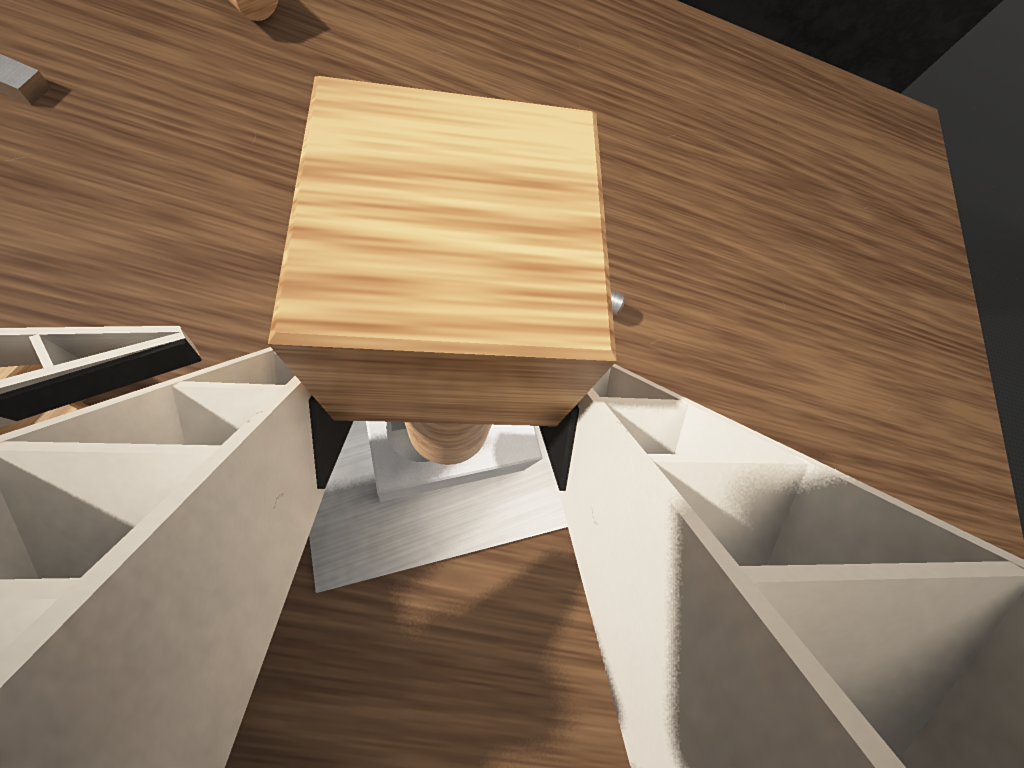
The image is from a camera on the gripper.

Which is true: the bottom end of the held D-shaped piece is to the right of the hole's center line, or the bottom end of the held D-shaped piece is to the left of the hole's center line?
right
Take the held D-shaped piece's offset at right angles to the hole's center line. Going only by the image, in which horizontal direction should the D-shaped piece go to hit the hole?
Leftward
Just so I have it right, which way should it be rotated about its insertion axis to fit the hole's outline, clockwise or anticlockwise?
Anticlockwise
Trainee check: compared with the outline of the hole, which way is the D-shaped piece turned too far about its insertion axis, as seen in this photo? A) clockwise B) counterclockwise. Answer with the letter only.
A
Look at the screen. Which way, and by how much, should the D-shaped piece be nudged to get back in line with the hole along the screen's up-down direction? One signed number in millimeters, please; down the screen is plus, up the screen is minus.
-7.1 mm
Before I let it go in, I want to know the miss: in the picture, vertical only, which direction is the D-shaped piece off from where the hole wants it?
Down
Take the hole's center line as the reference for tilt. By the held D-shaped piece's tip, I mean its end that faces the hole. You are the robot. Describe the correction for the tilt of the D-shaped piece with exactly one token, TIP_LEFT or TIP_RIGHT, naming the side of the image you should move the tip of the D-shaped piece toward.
TIP_LEFT
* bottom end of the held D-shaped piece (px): (448, 424)
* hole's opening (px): (422, 427)
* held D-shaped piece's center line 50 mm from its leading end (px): (450, 377)
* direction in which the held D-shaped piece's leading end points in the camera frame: [-0.15, 0.32, 0.94]
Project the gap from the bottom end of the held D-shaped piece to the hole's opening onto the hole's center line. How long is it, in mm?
Unclear when looking along the axis: roughly 21 to 42 mm. A look from the side would settle it.
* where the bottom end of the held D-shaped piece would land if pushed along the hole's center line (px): (441, 444)
